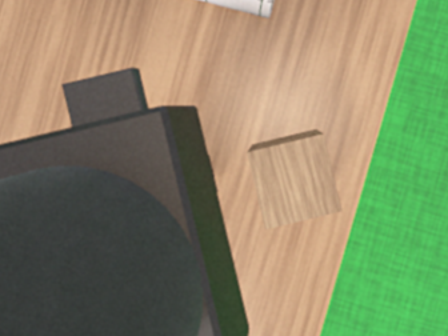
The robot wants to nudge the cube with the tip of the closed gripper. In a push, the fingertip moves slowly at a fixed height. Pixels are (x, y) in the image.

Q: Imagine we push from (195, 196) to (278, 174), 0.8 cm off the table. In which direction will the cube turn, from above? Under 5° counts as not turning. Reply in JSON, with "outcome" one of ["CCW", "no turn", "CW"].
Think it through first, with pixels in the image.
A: In the image, it goes mostly right.
The center of mass is at (293, 174).
The push's line passes through the center of mass.
Pushing right, through the center of mass, slides it with almost no turn.
Answer: {"outcome": "no turn"}
